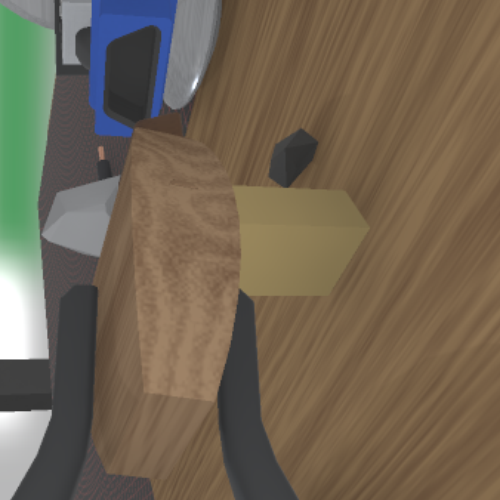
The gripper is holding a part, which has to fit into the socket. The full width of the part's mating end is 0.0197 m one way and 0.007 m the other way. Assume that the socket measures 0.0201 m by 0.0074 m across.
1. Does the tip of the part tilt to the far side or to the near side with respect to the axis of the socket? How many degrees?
Far side, 7 deg
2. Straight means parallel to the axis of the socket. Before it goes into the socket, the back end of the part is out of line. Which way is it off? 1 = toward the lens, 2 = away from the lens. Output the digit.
1
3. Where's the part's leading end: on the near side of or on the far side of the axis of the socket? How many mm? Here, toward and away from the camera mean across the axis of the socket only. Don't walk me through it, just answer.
Far side, 4 mm
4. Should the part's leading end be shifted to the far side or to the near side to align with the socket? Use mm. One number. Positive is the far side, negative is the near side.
-4
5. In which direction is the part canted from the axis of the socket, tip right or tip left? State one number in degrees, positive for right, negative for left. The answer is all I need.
-1
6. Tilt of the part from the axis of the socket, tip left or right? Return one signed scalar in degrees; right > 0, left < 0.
-1
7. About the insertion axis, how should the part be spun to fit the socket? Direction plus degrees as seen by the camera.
CCW 9°
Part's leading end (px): (145, 157)
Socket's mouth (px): (129, 81)
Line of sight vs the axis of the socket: 35 deg
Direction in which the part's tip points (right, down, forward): [0.01, -0.75, 0.66]
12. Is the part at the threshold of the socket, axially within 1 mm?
No
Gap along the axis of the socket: 15 mm
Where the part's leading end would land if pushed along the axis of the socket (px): (144, 102)
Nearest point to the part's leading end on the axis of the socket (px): (129, 136)
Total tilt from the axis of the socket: 7 deg
